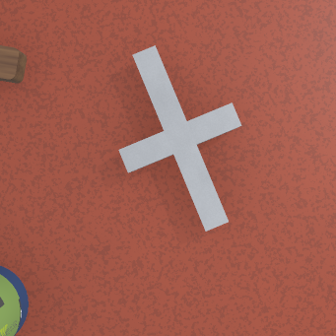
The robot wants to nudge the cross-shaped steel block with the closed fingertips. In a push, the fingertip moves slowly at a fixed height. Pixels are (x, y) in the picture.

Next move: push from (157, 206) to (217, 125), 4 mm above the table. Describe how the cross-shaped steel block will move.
It slides, and turns counterclockwise by about 40° (seen from above).
